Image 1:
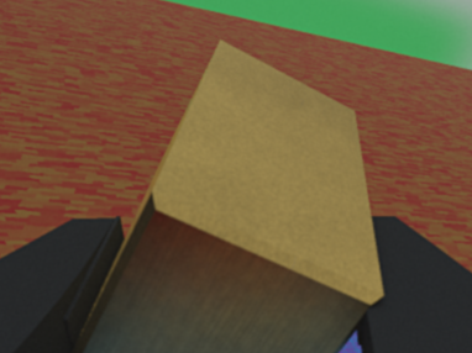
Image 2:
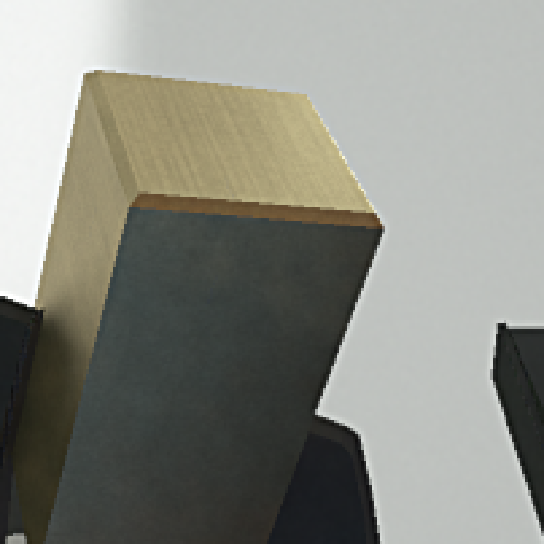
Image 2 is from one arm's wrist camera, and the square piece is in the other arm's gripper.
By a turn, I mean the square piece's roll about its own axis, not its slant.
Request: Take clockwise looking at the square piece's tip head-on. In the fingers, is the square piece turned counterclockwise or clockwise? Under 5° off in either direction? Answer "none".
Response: Counterclockwise
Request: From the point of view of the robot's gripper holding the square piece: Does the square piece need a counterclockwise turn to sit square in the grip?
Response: Yes
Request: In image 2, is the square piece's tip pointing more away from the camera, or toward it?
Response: Toward
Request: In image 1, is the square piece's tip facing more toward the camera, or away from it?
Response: Away
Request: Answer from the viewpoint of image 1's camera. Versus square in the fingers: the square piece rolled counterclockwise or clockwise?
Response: Clockwise
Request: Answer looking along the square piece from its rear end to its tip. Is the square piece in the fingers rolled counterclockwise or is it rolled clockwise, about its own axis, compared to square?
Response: Clockwise
